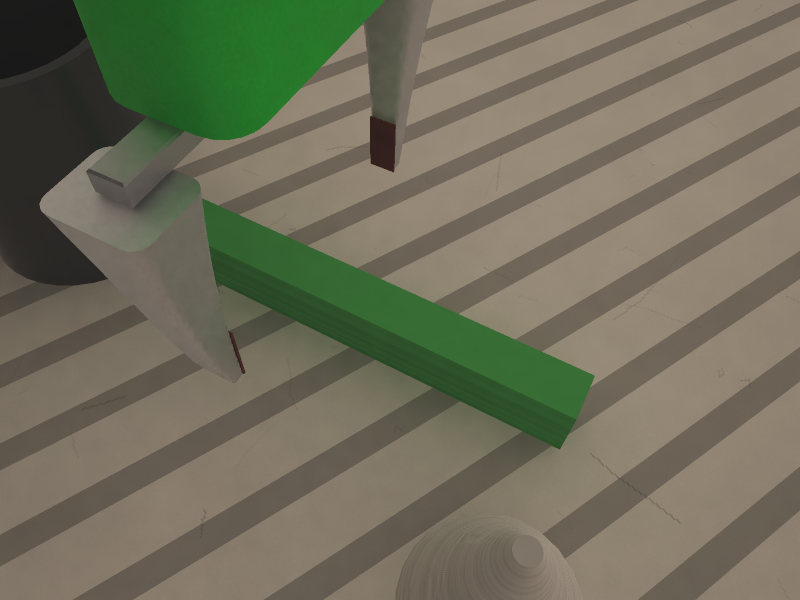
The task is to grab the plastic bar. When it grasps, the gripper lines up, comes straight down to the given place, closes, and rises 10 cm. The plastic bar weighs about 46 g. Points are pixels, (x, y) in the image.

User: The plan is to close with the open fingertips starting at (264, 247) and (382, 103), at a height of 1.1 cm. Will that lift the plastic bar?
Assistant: No
